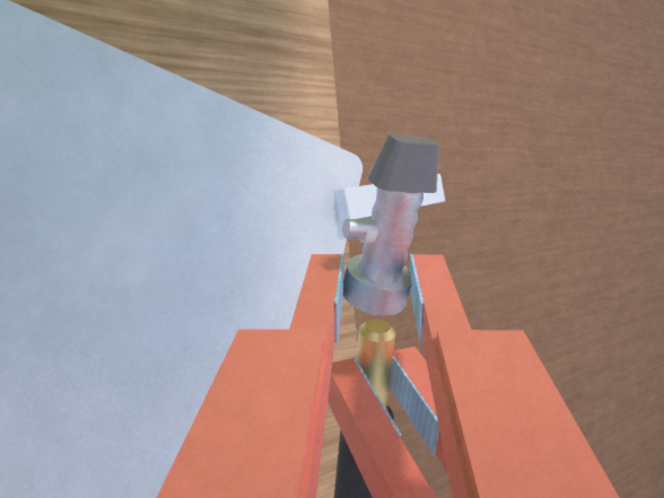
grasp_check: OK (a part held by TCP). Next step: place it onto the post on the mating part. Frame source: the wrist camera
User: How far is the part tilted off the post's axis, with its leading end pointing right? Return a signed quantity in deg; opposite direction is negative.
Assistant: -7
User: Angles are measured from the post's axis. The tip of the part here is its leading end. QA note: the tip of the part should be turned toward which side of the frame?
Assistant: Right
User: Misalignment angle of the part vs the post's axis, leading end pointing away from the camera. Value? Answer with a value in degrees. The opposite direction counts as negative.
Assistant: +3
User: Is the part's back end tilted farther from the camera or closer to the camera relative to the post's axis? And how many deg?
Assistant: 3° closer
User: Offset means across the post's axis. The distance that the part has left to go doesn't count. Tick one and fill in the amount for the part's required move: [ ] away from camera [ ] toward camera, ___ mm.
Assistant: Away from camera, 1.9 mm
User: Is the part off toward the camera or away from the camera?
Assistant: toward the camera
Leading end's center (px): (373, 295)
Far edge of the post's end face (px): (378, 319)
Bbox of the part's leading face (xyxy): [341, 277, 405, 316]
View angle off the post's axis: 58°
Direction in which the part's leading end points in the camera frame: [-0.21, 0.92, 0.31]
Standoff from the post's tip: 12.3 mm
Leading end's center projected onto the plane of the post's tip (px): (370, 328)
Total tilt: 8°
